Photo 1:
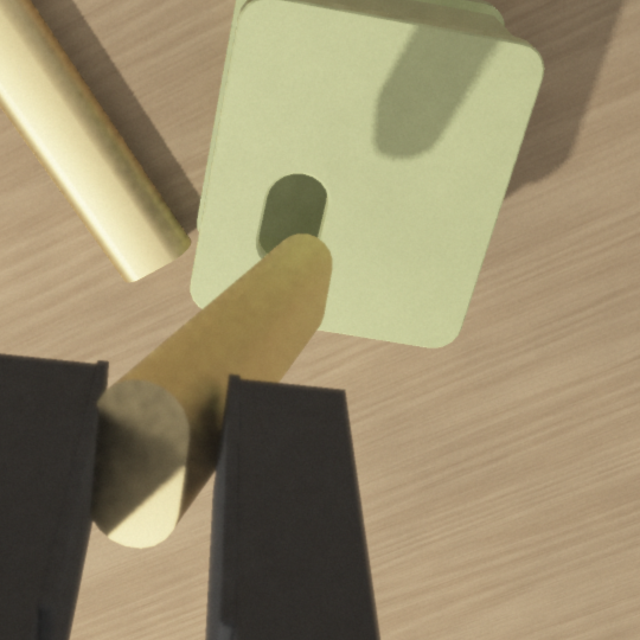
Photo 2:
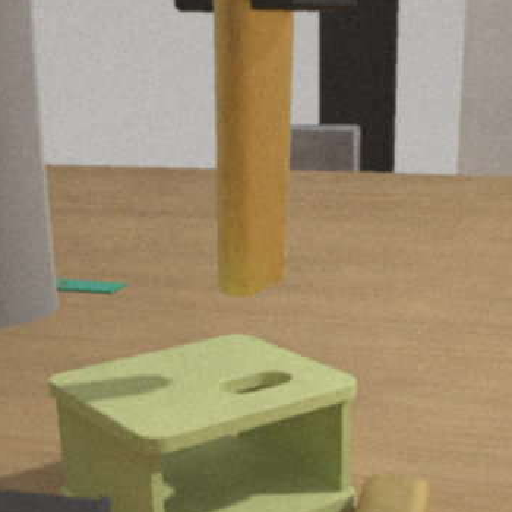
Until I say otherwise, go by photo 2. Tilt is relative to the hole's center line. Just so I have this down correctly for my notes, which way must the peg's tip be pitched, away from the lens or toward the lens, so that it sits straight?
Toward

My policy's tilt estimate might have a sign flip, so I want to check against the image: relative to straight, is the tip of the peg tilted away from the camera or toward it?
The tip is tilted away from the camera.

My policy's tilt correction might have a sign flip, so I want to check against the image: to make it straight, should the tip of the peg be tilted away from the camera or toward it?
The tip should be tilted toward the camera.

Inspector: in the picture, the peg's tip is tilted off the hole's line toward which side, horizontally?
Left

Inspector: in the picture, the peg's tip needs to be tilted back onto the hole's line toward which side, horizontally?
Right

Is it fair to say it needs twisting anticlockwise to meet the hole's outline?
No

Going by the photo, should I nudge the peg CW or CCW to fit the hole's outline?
Nudge it 3° CW.
